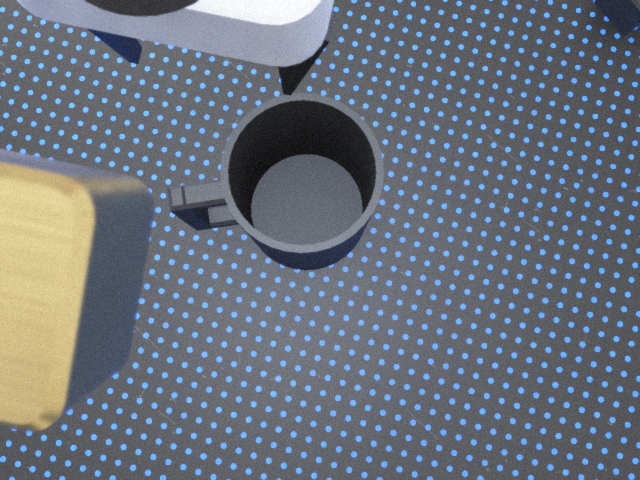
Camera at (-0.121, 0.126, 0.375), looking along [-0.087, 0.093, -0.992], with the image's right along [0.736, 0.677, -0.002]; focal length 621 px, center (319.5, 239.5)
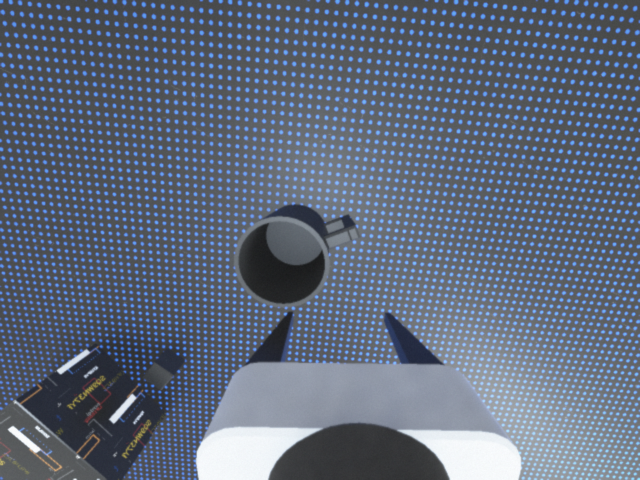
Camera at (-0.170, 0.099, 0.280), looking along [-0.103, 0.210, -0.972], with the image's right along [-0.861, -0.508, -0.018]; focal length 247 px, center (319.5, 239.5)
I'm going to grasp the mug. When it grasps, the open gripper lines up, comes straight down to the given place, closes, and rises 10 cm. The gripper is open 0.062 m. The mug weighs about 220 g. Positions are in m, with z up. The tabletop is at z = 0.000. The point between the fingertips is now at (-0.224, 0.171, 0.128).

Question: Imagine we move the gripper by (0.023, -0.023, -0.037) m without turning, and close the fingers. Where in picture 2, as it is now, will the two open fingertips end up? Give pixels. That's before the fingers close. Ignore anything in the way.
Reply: (287, 255) and (365, 255)

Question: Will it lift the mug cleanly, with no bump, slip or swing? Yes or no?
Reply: Yes

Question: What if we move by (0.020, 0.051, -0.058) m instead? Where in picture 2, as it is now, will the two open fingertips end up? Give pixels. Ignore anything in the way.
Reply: (256, 315) and (322, 316)

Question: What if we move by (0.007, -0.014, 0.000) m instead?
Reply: (294, 294) and (387, 295)

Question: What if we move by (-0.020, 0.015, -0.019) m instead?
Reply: (309, 329) and (389, 330)

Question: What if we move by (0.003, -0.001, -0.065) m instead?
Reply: (299, 276) and (365, 277)

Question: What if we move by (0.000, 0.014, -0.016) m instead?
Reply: (287, 318) and (369, 319)

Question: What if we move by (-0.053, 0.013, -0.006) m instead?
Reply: (347, 358) and (431, 359)

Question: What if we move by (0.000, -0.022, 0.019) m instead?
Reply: (307, 304) and (413, 305)

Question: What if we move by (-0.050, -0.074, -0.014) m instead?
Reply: (410, 256) and (500, 256)
